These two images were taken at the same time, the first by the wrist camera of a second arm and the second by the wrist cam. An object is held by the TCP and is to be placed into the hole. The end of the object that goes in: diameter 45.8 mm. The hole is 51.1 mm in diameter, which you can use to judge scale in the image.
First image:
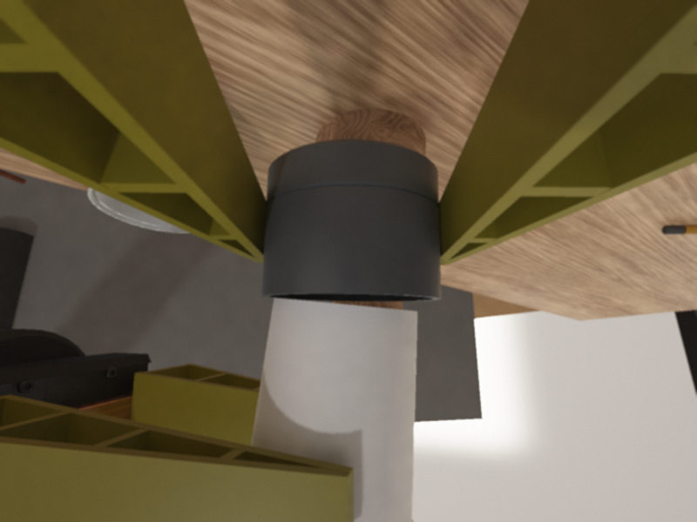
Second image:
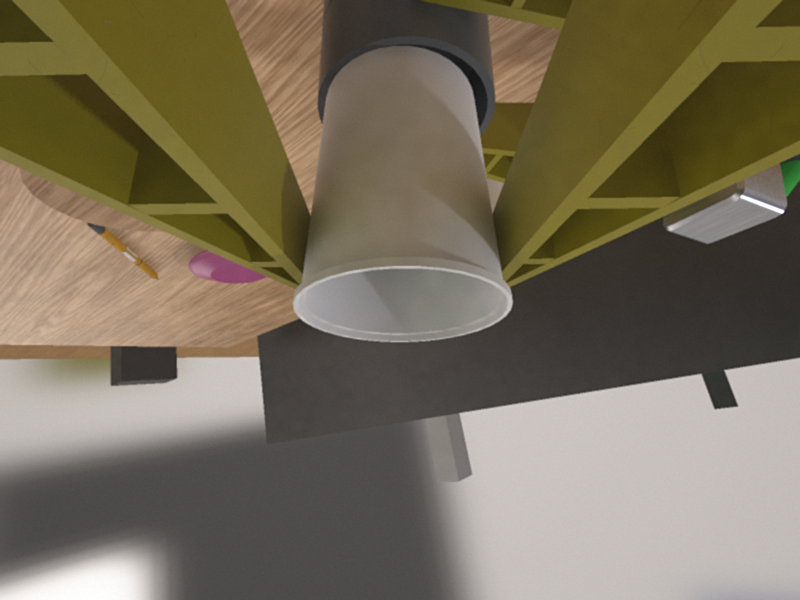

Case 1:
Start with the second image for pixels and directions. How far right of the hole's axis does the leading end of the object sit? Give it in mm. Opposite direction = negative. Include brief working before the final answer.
Leading end at (399, 114), hole at (406, 114)
Gap along the axis ≈ 2.0 mm
Pushed straight in, it lands at (399, 109)
Its miss has a component of 6.2 px left
Scale that way ≈ 3.16 px/mm
Offset = 6.2 / 3.16 = 2.0 mm
Final answer: -2.0
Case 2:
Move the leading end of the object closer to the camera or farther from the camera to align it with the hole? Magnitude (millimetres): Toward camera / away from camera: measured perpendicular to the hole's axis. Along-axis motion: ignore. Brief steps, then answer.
The second image: leading end at (399, 114), hole at (406, 114)
The first image: leading end at (345, 304), hole at (350, 298)
Let g be the gap along the axis, d the offset away from the second image's camera, and s the offset to the right in the second image
s ≈ -2.0 mm
In the second image it looks -0.1 mm out along the axis: 0.75 g + 0.66 d + 0.01 s = -0.1
In the first image it looks -1.7 mm across the axis (right is positive): 0.95 d - 0.3 s = -1.7
Solving: g = 2.0 mm, d = -2.4 mm
Final answer: 2.4 mm farther
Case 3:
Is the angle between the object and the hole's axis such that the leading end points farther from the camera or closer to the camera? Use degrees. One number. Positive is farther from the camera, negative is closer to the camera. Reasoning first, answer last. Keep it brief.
If it were straight, the object would be seen about 49° from end-on
It's seen about 44° from end-on
Its back end leans 49 - 44 = 5° closer to the camera, so its leading end points farther from the camera
Final answer: 5
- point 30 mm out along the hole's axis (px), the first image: (349, 396)
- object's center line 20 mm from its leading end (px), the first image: (339, 367)
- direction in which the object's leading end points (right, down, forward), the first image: [0.09, -0.99, 0.13]
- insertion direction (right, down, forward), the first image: [0.02, -0.99, 0.15]
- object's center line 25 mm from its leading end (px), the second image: (400, 180)
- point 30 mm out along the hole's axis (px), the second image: (407, 197)
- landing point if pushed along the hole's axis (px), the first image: (345, 298)
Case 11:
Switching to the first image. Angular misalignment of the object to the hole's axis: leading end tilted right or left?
right
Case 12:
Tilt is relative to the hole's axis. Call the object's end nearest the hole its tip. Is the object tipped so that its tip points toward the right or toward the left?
Its tip points toward the right.
